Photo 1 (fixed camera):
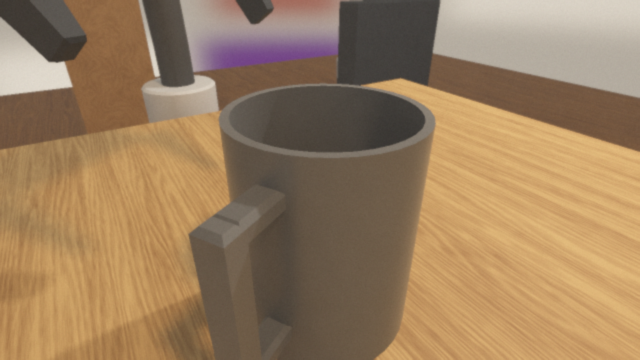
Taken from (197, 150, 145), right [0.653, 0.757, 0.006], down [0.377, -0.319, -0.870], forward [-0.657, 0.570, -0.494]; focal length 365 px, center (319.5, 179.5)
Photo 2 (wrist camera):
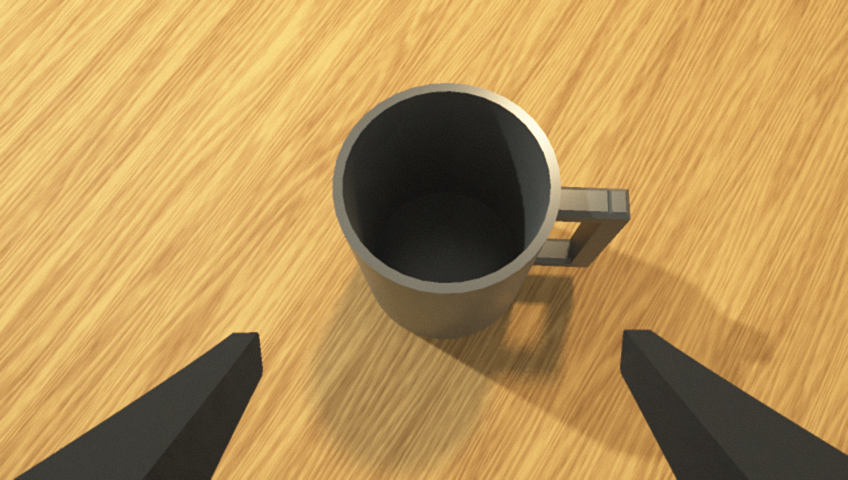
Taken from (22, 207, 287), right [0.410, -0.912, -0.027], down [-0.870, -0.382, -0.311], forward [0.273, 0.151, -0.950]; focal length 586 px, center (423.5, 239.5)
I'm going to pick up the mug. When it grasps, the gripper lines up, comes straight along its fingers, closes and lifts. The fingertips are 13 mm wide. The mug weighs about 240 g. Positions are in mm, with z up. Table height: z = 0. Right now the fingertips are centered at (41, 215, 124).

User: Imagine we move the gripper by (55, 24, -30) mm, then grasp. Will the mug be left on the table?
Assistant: No.

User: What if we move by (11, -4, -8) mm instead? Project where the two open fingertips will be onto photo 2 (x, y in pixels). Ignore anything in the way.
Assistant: (298, 325) and (637, 323)

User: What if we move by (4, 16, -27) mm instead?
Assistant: (247, 330) and (552, 328)
